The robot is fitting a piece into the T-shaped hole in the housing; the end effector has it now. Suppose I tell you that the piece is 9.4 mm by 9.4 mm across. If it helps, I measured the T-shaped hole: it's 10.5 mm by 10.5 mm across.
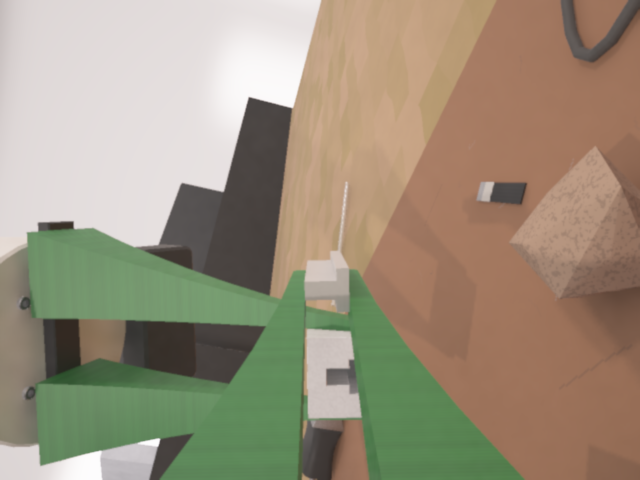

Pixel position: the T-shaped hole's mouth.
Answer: (344, 376)

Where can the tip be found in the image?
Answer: (323, 267)

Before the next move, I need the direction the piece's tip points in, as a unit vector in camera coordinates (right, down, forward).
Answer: [0.00, -0.06, 1.00]

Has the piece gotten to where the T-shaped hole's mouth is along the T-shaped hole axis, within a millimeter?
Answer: Yes

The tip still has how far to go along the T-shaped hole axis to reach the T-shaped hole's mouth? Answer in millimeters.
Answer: 0.1 mm

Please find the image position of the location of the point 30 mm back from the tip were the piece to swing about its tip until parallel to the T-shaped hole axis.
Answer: (326, 283)

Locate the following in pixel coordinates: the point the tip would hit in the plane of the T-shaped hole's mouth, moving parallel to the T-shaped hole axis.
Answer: (323, 267)

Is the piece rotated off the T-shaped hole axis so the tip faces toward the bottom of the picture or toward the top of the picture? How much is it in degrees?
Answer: 0 degrees

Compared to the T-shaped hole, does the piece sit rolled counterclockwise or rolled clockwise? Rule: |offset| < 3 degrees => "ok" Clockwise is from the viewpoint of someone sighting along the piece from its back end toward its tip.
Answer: ok

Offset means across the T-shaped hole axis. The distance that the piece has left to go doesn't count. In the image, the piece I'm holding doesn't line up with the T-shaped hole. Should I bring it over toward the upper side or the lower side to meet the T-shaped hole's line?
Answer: lower

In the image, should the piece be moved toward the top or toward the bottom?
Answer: Bottom
